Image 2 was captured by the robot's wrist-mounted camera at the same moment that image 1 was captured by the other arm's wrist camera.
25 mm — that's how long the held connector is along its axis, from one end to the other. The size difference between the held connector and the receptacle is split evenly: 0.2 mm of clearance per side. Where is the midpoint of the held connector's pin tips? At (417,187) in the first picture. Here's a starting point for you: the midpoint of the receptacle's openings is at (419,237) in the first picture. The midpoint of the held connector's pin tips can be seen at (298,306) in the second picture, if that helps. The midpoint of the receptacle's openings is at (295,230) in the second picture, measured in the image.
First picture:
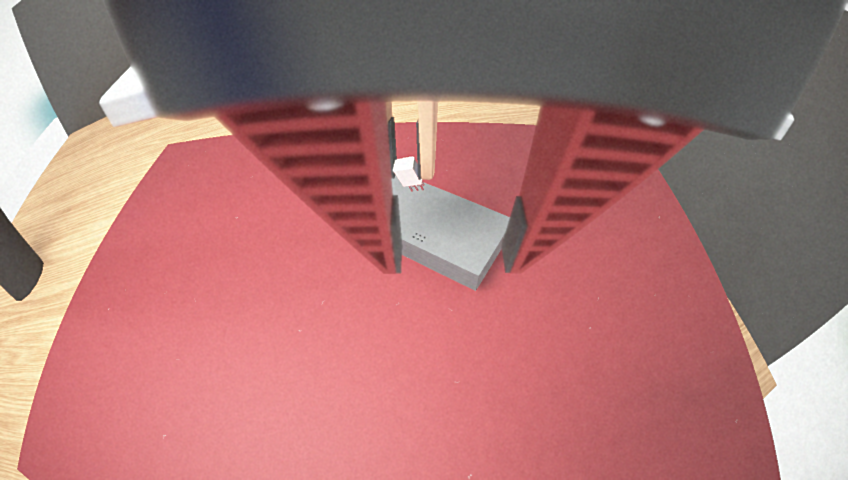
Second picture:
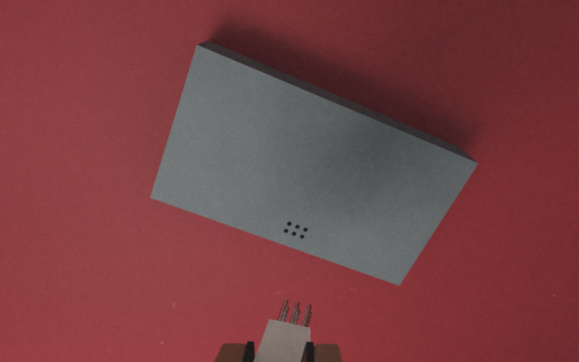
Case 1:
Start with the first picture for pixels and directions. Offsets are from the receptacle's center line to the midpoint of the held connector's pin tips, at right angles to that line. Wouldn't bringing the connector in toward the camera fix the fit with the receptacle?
Yes
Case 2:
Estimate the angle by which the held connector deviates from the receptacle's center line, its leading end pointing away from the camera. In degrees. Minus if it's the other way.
10.6
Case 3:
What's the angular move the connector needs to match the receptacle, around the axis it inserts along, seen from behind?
24.2 degrees clockwise
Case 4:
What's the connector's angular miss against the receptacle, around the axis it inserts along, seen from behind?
24.2 degrees counterclockwise
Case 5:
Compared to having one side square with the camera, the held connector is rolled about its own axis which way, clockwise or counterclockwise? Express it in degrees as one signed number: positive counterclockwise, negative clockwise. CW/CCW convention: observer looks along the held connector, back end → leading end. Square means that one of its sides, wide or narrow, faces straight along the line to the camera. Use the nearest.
-30.1
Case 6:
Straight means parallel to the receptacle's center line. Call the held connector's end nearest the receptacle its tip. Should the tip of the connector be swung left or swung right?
It should be swung left.
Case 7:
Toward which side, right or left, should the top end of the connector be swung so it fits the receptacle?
right
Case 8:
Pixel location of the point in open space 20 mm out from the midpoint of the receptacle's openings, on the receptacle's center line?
(418,217)
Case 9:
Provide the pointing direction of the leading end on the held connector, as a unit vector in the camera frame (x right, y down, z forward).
[0.32, 0.46, 0.83]
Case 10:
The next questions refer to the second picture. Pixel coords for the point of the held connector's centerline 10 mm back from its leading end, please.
(288,336)
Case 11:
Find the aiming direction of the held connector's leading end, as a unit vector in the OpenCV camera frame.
[0.28, -0.59, 0.76]
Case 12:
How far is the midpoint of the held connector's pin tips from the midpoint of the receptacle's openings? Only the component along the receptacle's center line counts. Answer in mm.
45.5 mm
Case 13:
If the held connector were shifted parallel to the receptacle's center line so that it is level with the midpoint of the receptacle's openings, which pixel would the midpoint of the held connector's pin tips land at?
(295,228)
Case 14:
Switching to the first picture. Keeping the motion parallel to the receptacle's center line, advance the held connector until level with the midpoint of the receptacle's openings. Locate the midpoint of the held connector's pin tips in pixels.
(419,235)
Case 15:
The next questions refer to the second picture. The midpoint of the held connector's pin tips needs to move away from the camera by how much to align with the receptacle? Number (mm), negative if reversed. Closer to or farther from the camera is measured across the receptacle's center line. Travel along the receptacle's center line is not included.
1.1
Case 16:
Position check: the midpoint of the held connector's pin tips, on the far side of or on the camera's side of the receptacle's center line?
camera's side
